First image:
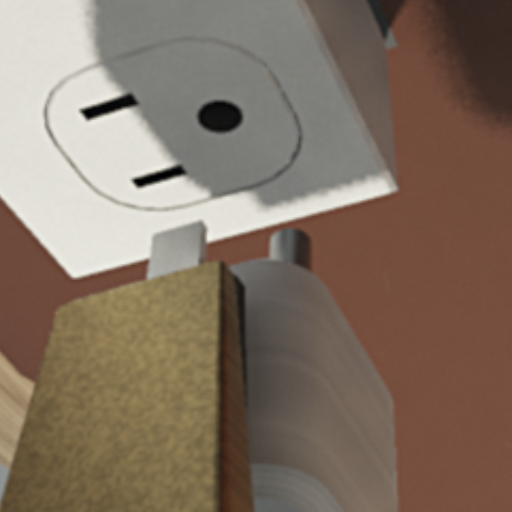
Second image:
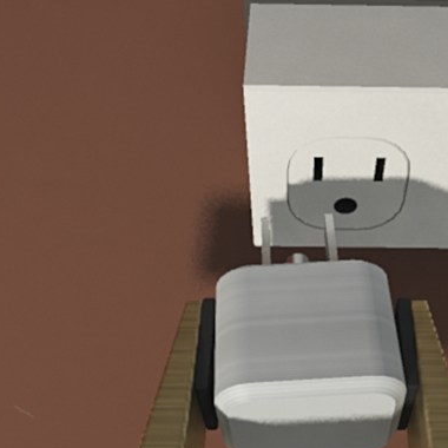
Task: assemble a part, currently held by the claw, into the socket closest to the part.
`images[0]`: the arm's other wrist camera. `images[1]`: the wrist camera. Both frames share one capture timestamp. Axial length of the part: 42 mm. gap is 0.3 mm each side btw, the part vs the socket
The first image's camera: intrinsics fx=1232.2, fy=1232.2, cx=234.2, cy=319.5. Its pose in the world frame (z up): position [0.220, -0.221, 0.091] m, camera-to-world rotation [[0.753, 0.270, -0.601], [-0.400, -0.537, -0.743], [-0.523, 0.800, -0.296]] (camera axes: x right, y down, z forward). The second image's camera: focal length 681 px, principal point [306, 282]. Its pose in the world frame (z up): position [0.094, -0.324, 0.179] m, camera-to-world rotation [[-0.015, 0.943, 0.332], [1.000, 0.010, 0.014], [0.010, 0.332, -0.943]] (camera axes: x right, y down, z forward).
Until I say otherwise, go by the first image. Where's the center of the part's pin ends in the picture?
[244, 252]
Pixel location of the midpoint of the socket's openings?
[173, 131]
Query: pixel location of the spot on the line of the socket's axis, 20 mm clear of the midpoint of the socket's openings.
[166, 267]
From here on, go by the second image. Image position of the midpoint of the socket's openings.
[347, 187]
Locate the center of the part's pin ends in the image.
[296, 241]
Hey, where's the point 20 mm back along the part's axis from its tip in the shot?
[303, 321]
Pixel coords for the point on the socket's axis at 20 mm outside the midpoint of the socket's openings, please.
[350, 260]
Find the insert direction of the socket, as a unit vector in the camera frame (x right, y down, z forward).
[0.00, -0.80, 0.60]
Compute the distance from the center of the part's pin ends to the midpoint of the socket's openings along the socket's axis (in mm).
11.5
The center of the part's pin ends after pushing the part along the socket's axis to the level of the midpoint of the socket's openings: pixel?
[297, 200]
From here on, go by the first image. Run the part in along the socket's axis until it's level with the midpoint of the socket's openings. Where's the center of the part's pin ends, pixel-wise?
[244, 177]
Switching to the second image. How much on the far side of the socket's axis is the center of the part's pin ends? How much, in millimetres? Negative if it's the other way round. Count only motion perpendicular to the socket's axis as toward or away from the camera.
3.9
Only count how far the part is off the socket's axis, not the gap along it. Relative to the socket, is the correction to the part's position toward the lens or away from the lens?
Toward the lens
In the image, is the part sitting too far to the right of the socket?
No
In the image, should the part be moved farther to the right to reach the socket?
Yes
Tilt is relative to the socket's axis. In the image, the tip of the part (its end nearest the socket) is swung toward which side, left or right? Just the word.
left
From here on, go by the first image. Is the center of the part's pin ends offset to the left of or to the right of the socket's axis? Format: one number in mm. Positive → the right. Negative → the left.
8.6
